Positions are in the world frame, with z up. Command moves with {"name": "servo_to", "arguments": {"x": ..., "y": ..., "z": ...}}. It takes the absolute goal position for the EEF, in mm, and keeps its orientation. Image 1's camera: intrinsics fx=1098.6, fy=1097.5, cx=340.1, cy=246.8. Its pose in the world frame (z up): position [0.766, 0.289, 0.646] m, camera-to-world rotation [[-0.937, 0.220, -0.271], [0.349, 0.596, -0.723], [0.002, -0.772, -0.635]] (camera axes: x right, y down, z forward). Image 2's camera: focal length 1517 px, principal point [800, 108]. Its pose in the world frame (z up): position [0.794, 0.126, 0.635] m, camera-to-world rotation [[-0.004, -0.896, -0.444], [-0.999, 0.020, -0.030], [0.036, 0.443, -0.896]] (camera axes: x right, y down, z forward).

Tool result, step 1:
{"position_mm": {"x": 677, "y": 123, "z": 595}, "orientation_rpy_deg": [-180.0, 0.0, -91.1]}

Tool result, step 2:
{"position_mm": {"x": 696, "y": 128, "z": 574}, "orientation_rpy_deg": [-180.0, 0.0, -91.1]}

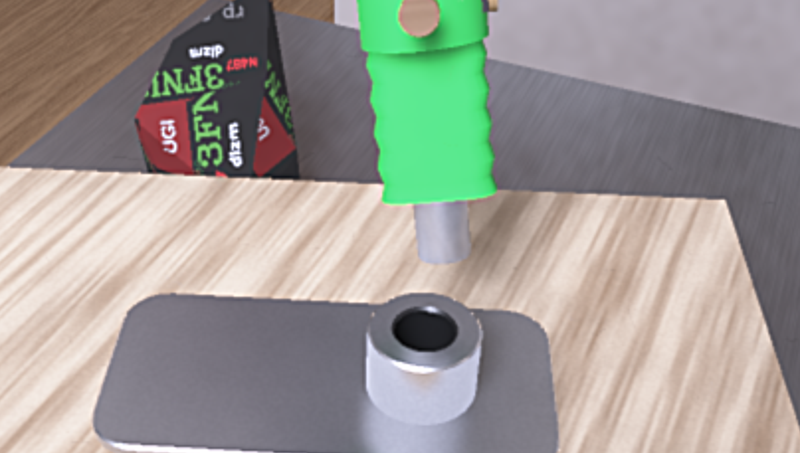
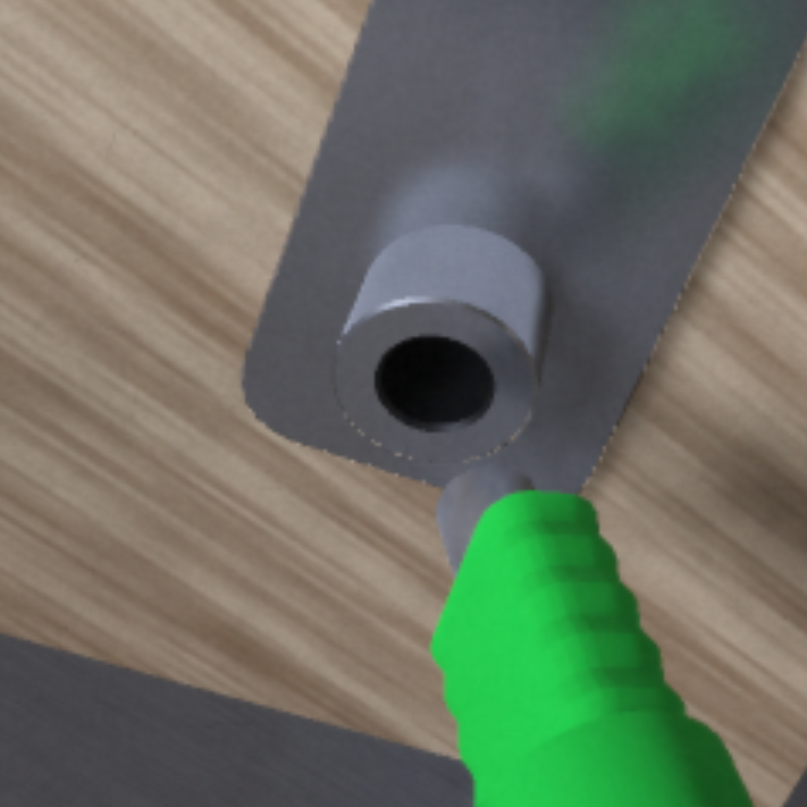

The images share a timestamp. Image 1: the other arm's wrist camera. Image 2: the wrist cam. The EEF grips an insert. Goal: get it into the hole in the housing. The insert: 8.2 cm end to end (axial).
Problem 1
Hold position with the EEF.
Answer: {"name": "servo_to", "arguments": {"x": 696, "y": 128, "z": 574}}

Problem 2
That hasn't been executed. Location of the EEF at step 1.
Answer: {"x": 677, "y": 123, "z": 595}
